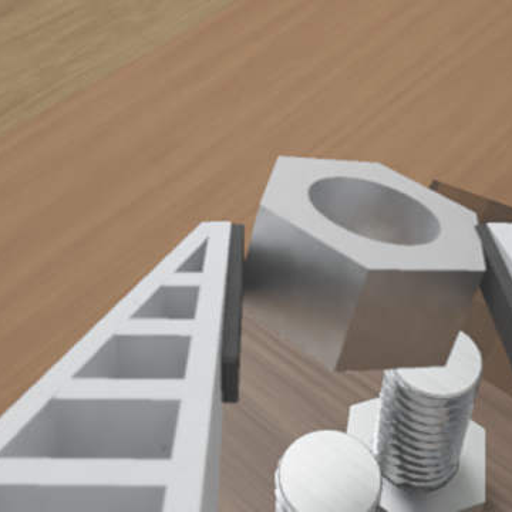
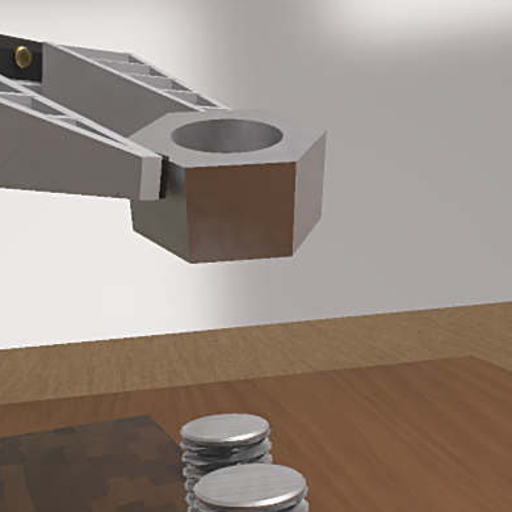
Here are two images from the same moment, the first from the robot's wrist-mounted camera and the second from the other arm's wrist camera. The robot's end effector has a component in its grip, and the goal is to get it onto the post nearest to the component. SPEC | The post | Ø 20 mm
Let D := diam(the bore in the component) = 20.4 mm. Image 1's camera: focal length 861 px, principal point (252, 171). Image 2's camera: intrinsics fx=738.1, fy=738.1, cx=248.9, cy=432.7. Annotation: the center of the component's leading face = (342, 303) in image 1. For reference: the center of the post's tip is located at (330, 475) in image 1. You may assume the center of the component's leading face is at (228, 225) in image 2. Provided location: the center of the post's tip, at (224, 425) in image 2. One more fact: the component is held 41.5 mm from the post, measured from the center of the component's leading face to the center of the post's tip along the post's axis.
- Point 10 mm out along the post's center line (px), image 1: (333, 445)
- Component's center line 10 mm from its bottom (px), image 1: (360, 249)
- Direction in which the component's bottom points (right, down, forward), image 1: [-0.23, 0.88, 0.40]
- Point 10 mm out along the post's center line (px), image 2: (220, 380)
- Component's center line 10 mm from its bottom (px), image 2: (227, 174)
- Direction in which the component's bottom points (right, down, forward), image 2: [0.00, 0.78, 0.62]
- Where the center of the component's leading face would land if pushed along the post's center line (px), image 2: (243, 429)
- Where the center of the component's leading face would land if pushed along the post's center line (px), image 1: (328, 448)
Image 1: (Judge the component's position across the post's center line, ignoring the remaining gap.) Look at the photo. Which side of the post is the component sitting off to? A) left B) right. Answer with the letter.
A
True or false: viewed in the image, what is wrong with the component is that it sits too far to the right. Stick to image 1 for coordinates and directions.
False
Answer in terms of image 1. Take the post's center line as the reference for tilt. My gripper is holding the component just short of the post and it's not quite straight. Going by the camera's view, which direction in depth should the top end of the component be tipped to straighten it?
Toward the camera
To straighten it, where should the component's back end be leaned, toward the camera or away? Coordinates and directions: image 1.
It should be leaned toward the camera.
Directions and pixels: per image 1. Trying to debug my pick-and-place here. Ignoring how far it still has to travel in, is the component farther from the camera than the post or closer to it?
Farther
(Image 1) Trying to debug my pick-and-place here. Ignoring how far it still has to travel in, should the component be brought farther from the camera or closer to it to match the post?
Closer
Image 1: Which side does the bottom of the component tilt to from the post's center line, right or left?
Left
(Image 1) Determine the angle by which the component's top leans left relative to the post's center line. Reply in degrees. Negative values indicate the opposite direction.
-11
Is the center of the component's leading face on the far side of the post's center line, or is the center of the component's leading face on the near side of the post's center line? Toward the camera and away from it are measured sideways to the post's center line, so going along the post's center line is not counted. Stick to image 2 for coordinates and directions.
Near side
